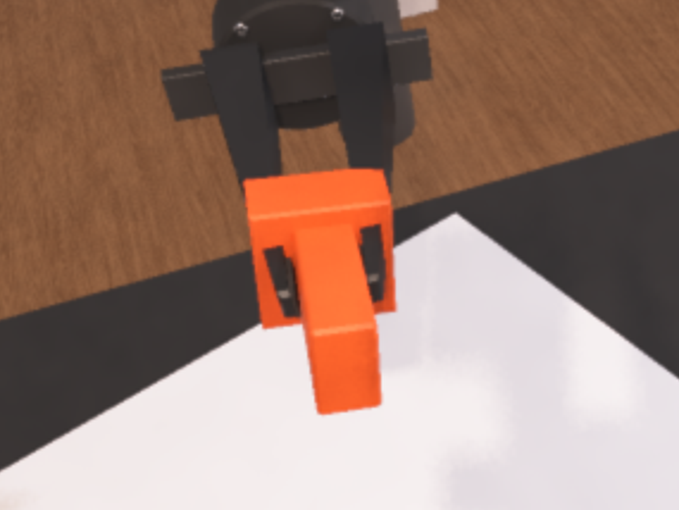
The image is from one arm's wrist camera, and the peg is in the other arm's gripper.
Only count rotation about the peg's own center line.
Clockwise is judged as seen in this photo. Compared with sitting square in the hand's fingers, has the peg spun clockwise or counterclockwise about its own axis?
Clockwise

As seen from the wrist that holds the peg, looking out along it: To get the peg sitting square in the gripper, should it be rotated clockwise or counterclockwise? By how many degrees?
Clockwise, 6°

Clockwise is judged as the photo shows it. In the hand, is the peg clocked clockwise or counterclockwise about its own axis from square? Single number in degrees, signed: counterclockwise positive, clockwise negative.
-6

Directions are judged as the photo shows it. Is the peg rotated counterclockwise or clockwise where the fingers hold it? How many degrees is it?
Clockwise, 6°
